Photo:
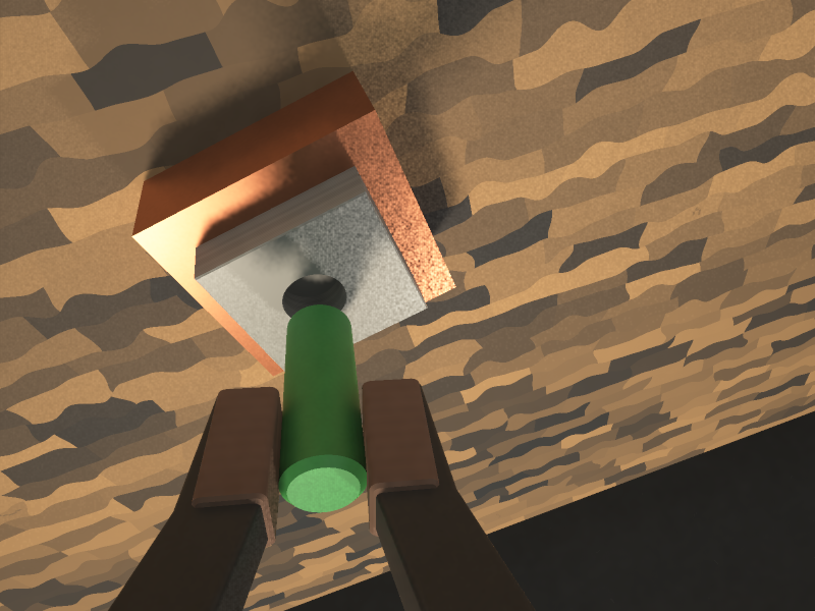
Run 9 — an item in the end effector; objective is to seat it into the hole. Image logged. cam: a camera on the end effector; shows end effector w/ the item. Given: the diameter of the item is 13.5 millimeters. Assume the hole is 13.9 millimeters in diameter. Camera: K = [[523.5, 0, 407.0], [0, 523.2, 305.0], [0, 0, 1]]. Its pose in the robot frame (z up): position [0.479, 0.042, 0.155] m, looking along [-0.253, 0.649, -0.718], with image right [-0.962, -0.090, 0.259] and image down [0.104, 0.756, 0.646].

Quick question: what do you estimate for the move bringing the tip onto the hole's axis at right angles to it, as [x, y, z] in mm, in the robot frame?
[0.2, -3.0, 0.0]
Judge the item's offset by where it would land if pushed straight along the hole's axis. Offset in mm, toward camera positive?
-3 mm
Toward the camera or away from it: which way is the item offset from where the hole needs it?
Away
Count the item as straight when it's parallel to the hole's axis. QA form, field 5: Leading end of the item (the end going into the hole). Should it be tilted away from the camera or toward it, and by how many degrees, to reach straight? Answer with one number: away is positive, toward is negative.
-6°
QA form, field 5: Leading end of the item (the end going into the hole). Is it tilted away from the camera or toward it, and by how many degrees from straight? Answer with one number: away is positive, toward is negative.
6°
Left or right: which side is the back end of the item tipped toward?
Left
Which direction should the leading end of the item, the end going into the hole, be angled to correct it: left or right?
left
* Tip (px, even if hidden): (319,327)
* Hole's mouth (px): (314,299)
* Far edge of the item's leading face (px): (323,346)
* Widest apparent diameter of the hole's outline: 65 px
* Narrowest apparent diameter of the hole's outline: 48 px
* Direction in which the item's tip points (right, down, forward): [-0.15, -0.58, 0.80]
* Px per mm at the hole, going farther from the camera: 3.5
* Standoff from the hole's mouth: 5 mm
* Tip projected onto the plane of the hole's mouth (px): (316,310)
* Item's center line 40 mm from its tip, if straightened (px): (354,498)
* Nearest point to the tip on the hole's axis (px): (318,316)
